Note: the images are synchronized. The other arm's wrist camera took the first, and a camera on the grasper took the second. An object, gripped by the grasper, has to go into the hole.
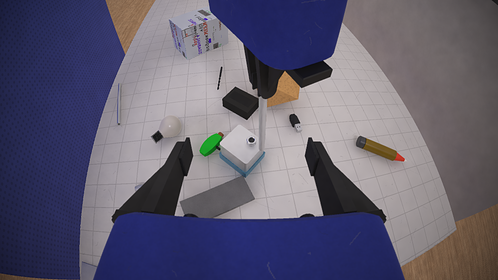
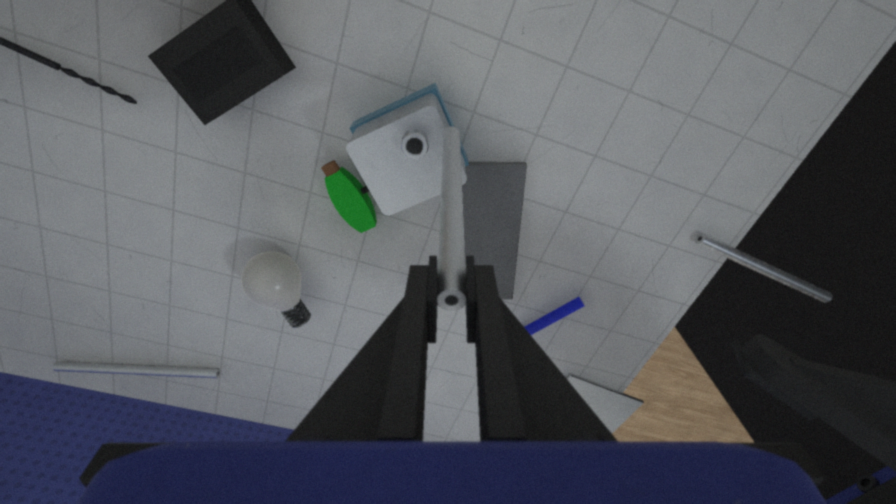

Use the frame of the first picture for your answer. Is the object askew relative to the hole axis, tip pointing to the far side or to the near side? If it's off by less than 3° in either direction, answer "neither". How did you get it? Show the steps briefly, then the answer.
Tip at [261, 148]
50 mm back along its center line: [262, 123]
If it were straight, that would be at [266, 122]
The difference has a component of 1.0 px to the near side
At about 0.84 px/mm, that's 1.0 / 0.84 = 1.2 mm
Its tail end leans asin(1.2 / 50) = 1° that way, so its tip points to the far side
So: neither
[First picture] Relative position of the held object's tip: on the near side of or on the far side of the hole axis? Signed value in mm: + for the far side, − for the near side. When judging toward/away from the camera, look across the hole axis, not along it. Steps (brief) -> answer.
The first picture: tip at [261, 148], hole at [251, 139]
The second picture: tip at [451, 134], hole at [414, 146]
Let g be the gap along the axis, d the offset away from the first picture's camera, and s the offset to the right in the first picture
s ≈ 13.2 mm
In the first picture it looks -8.6 mm out along the axis: 0.52 g + 0.85 d - 0.04 s = -8.6
In the second picture it looks 14.4 mm across the axis (right is positive): -0.9 d + 0.43 s = 14.4
Solving: g = 0.3 mm, d = -9.7 mm
So: -9.7
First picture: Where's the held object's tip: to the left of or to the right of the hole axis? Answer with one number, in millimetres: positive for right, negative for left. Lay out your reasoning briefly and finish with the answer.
Tip at [261, 148], hole at [251, 139]
Gap along the axis ≈ 0.4 mm
Pushed straight in, it lands at [261, 148]
Its miss has a component of 11.3 px right
Scale that way ≈ 0.86 px/mm
Offset = 11.3 / 0.86 = 13.1 mm
So: 13.1
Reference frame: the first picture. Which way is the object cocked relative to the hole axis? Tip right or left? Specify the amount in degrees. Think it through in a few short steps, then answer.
Tip at [261, 148]
50 mm back along its center line: [262, 123]
If it were straight, that would be at [266, 122]
The difference has a component of 4.1 px left
At about 1.05 px/mm, that's 4.1 / 1.05 = 3.9 mm
Its tail end leans asin(3.9 / 50) = 4° that way, so its tip points right
So: right, 4°
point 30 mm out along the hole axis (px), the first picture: [253, 125]
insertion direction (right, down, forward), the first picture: [-0.04, 0.52, 0.85]
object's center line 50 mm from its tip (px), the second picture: [451, 189]
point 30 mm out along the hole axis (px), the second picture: [411, 171]
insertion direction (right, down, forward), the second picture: [-0.03, -0.52, 0.85]
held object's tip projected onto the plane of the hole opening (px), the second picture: [451, 134]
